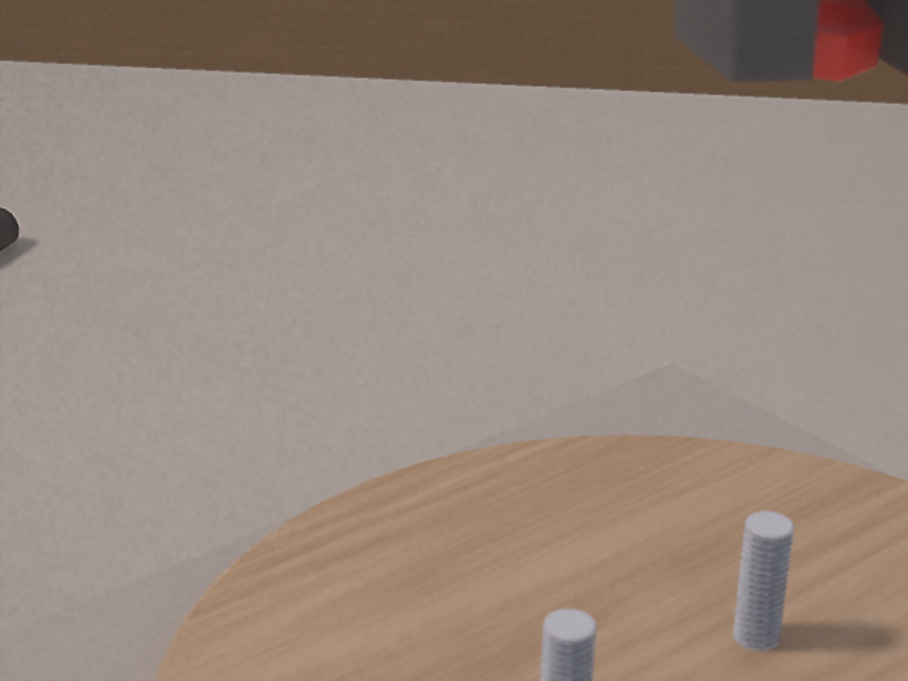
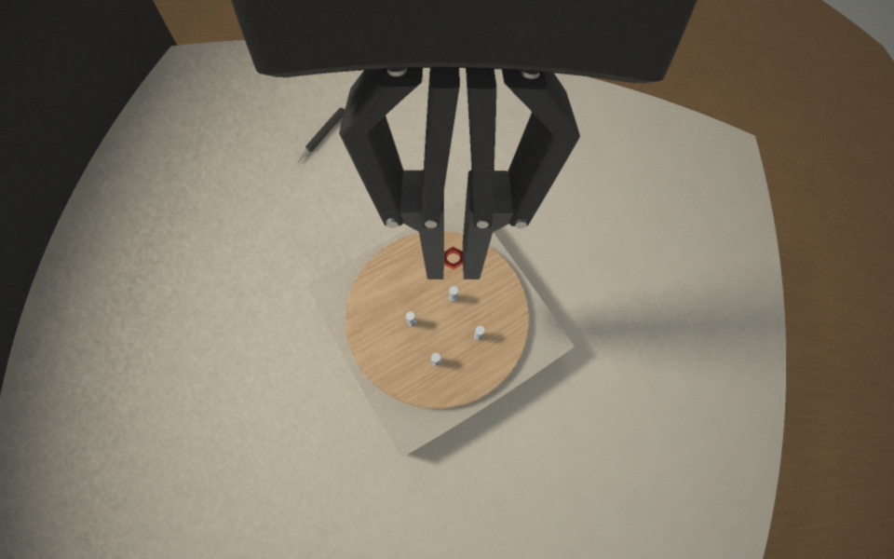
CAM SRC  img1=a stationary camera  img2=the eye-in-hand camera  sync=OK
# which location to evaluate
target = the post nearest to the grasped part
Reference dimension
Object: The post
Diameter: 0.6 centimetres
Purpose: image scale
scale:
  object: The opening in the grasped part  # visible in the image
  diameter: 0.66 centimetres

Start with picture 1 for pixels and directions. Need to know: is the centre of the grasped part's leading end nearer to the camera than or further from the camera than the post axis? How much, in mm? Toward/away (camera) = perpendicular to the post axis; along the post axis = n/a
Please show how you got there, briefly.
Picture 1: bottom at (822, 59), post at (769, 523)
Picture 2: bottom at (453, 259), post at (453, 290)
Let g be the gap along the axis, d the offset away from picture 1's camera, and s the offset to the right in picture 1
s ≈ -0.2 mm
In picture 1 it looks 48.5 mm out along the axis: 0.85 g + 0.53 d = 48.5
In picture 2 it looks 15.8 mm out along the axis: 0.33 g + 0.91 d - 0.26 s = 15.8
Solving: g = 59.8 mm, d = -4.4 mm
So: Nearer, 4.4 mm
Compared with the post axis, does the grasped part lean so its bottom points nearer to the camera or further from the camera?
Further
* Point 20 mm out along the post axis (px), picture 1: (787, 377)
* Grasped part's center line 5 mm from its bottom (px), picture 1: (828, 15)
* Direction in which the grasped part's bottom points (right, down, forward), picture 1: [-0.01, 0.83, 0.56]
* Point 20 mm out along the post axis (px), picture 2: (454, 279)
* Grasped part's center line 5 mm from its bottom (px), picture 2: (453, 256)
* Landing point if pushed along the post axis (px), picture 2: (451, 296)
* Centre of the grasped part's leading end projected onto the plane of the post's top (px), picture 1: (765, 542)
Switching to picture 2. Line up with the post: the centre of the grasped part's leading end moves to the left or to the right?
Right
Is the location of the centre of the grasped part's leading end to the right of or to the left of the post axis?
Left
